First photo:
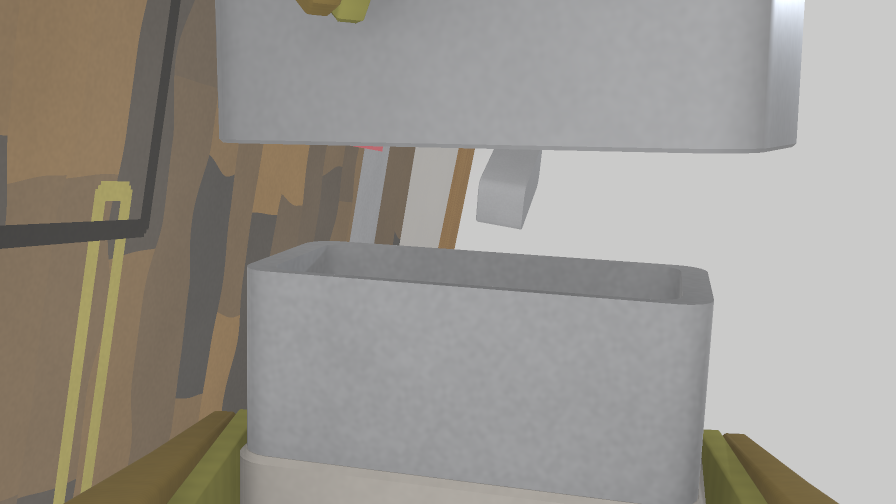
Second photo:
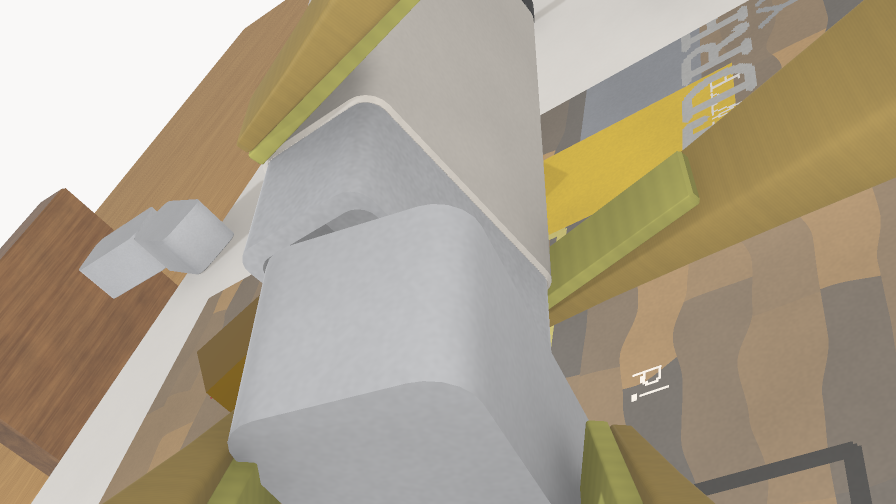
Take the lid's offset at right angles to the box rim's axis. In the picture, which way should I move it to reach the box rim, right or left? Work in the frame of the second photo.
left
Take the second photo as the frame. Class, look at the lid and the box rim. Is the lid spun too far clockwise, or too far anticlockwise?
clockwise
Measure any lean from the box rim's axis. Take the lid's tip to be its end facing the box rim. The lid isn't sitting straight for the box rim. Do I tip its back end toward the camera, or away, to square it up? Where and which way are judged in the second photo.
Toward
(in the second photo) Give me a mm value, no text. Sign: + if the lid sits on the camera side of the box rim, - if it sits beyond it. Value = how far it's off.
7.8
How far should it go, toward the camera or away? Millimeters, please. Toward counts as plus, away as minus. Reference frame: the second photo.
-7.8 mm
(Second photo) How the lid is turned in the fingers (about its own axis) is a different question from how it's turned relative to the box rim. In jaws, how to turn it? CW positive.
+26°
